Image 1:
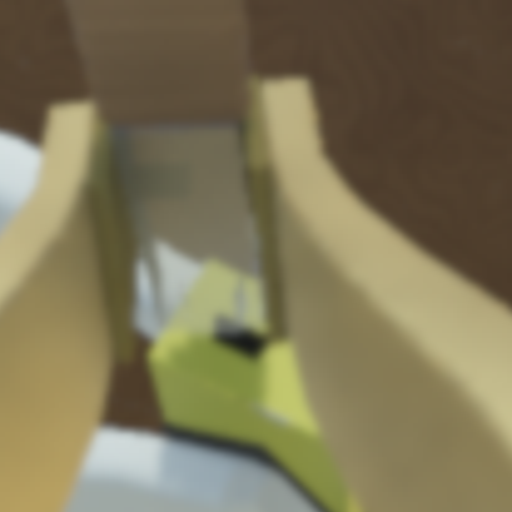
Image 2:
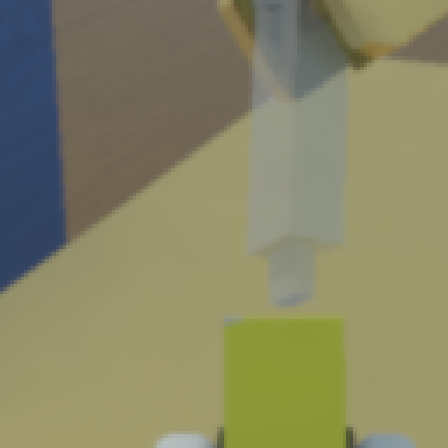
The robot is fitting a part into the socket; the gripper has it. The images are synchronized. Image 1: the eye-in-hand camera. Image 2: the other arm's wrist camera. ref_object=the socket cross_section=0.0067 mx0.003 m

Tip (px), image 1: (216, 321)
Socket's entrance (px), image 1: (240, 338)
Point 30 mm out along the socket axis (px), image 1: (216, 187)
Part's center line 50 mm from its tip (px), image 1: (166, 51)
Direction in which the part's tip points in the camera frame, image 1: [0.12, 0.39, 0.91]
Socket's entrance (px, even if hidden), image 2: (288, 329)
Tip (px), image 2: (292, 301)
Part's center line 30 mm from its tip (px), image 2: (302, 19)
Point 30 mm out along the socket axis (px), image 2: (289, 47)
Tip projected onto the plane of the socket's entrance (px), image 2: (292, 325)
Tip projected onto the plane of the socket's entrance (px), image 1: (218, 332)

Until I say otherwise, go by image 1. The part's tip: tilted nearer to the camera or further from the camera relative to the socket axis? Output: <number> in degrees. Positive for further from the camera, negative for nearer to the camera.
2

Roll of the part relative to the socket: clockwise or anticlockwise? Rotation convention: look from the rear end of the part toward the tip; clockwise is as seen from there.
Anticlockwise

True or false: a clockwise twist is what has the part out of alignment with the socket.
False

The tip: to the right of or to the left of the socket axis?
Left

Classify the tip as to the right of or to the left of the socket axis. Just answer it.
Left
